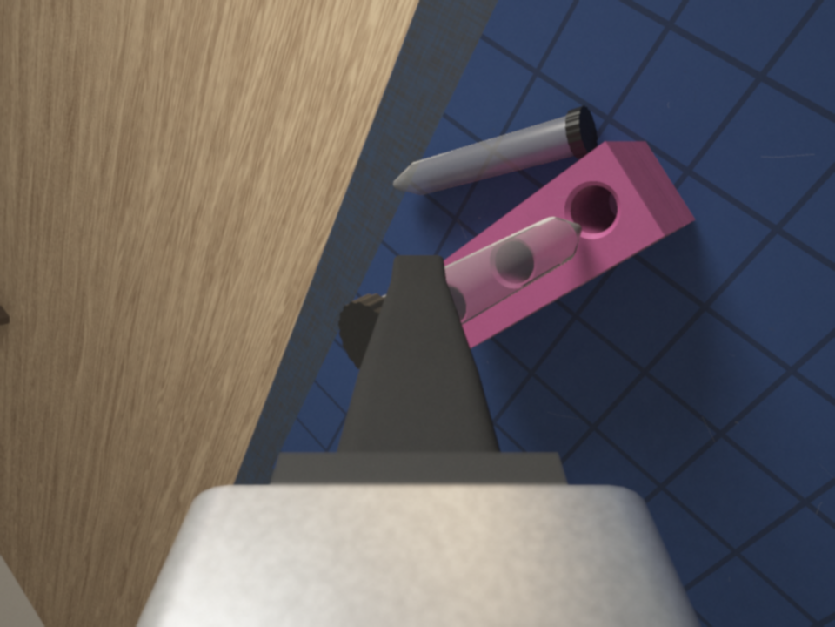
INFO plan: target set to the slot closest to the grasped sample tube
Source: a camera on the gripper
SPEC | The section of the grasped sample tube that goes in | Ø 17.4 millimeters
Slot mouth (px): [591, 210]
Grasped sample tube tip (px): [576, 229]
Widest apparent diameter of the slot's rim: 49 px
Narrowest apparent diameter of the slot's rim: 47 px
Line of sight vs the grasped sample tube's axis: 32°
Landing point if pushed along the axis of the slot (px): [578, 228]
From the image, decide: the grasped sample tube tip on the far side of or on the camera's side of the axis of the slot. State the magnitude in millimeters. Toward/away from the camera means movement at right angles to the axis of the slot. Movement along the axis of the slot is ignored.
7 mm to the far side
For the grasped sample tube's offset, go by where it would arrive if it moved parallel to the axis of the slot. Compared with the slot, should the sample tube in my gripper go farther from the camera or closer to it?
It should go closer to the camera.
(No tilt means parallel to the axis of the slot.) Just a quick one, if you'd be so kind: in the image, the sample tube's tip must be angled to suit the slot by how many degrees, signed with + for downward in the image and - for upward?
+6°
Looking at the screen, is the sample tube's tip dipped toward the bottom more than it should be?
No
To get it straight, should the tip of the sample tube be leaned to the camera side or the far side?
Lean it 10° to the far side.
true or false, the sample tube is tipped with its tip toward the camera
true
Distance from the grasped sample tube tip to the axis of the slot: 8 mm
